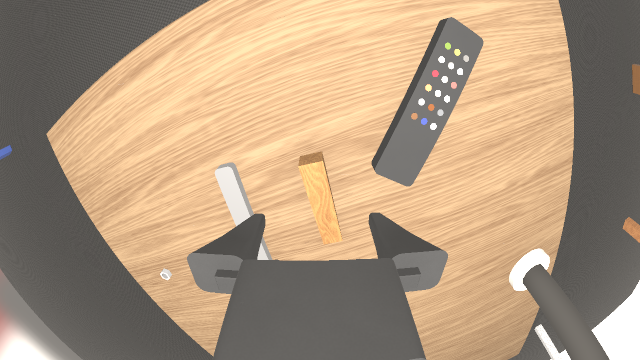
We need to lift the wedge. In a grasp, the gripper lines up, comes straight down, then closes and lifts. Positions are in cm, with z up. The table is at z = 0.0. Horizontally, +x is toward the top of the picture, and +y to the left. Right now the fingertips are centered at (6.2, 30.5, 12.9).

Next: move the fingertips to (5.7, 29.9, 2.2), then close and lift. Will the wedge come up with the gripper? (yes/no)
yes

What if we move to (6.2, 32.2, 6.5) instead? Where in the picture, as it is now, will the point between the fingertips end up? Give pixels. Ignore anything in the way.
(296, 177)

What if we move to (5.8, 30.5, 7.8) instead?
(316, 187)

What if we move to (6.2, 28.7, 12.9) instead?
(345, 219)

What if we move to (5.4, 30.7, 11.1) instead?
(312, 214)

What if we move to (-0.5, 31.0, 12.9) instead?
(310, 291)

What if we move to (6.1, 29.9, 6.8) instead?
(323, 179)

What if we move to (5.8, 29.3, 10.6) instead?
(333, 206)

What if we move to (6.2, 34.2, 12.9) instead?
(258, 218)
